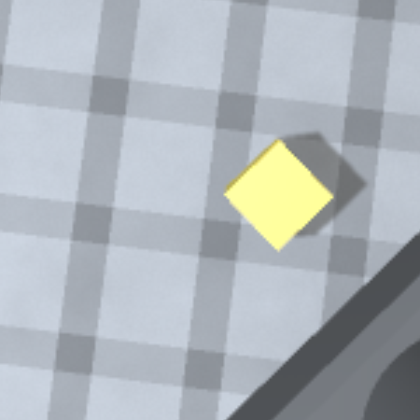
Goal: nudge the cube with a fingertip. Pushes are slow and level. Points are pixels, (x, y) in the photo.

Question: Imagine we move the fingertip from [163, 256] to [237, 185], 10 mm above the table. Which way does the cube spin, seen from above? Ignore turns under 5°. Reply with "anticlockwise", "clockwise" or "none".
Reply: clockwise
